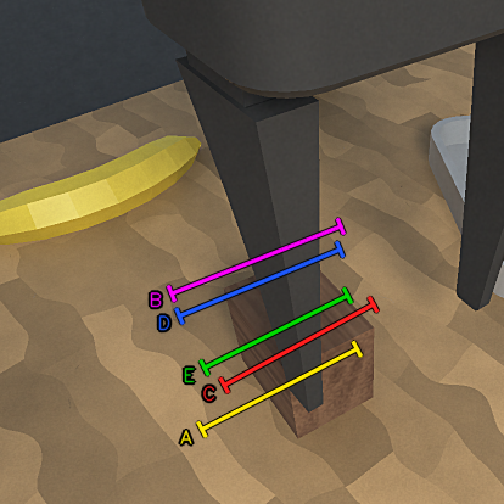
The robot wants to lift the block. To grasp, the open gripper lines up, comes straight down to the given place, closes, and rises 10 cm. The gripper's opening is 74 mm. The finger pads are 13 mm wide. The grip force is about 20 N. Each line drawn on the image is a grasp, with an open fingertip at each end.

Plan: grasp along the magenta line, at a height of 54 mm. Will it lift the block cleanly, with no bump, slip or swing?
No.
